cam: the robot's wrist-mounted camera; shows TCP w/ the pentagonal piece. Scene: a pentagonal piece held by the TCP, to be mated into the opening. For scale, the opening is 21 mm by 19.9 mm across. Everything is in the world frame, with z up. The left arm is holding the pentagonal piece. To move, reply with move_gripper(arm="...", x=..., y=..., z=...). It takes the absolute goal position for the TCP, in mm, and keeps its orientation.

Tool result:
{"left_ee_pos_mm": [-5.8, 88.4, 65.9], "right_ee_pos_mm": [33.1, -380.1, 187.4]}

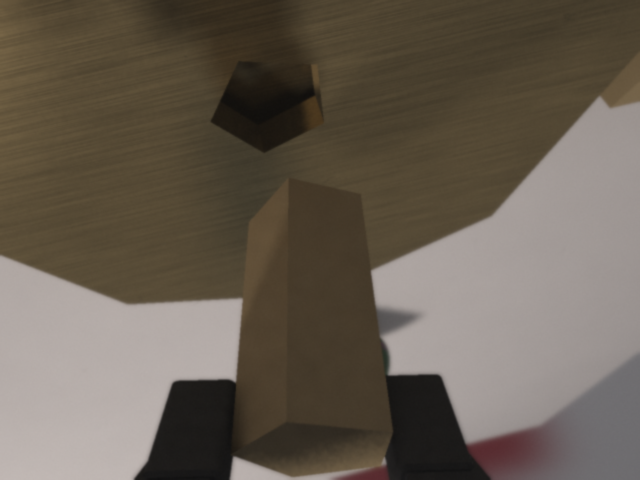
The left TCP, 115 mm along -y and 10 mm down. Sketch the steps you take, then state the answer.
Now at [-5.8, 88.4, 65.9]
Move by [0.0, -115.0, -10.0]
x: -5.8 + 0.0 = -5.8
y: 88.4 - 115.0 = -26.6
z: 65.9 - 10.0 = 55.9
Final answer: move_gripper(arm="left", x=-5.8, y=-26.6, z=55.9)
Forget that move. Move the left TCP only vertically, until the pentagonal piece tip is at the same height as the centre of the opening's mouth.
move_gripper(arm="left", x=-5.8, y=88.4, z=49.6)
